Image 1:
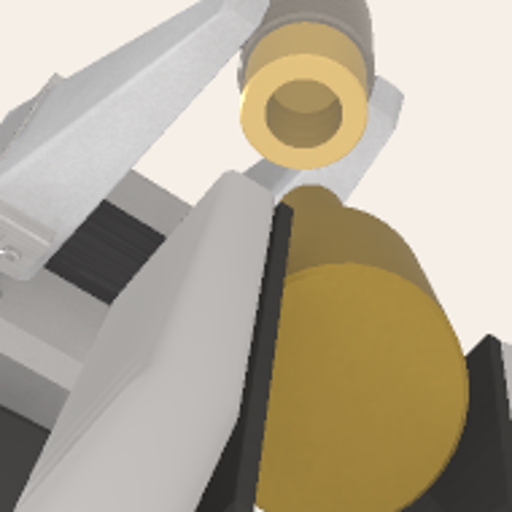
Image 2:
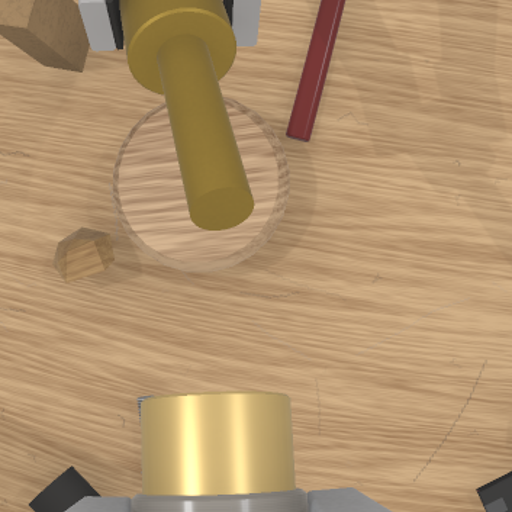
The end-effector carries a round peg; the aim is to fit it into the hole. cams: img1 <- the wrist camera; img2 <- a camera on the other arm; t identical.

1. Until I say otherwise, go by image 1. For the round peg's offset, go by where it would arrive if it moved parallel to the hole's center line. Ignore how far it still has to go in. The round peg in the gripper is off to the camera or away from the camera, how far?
Away from the camera, 0.9 mm.
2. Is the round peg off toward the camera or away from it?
away
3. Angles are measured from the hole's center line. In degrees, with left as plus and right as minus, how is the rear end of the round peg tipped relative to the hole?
-3°
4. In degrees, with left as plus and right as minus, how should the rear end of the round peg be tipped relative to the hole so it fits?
+3°
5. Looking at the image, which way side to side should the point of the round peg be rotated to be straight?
Right
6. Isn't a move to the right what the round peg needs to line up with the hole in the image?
No
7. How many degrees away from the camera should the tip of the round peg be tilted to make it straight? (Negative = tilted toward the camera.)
-21°
